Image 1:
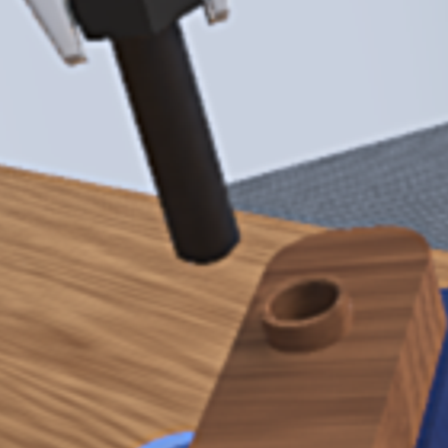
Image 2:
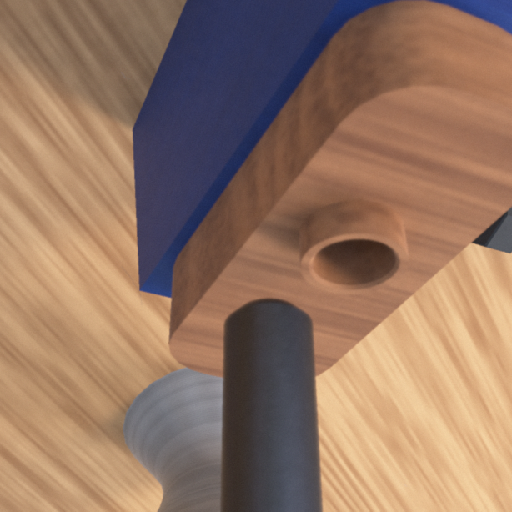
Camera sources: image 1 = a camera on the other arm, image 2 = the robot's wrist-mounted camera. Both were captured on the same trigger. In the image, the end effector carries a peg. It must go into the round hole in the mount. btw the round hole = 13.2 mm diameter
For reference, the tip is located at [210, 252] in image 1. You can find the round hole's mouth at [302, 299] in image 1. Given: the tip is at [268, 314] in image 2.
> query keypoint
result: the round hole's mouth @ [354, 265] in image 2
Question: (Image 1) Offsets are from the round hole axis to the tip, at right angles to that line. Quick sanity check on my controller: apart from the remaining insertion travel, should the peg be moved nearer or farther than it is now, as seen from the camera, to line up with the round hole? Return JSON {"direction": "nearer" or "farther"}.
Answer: {"direction": "nearer"}
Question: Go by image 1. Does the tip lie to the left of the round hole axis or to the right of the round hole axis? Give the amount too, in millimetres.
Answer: Left, 14.0 mm
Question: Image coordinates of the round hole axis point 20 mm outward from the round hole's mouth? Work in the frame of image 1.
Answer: [278, 208]
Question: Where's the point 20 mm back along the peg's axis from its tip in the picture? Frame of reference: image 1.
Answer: [182, 159]
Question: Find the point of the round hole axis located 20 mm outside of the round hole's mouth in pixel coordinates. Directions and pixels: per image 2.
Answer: [365, 381]
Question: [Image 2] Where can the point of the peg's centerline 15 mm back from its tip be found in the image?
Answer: [269, 412]
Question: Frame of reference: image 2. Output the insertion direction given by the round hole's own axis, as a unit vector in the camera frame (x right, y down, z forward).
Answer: [-0.03, -0.78, 0.62]
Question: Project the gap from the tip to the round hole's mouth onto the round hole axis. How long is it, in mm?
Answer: 12.1 mm
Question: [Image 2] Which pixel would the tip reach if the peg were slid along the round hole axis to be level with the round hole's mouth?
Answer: [266, 244]
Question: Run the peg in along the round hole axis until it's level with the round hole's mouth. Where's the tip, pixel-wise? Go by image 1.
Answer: [226, 306]
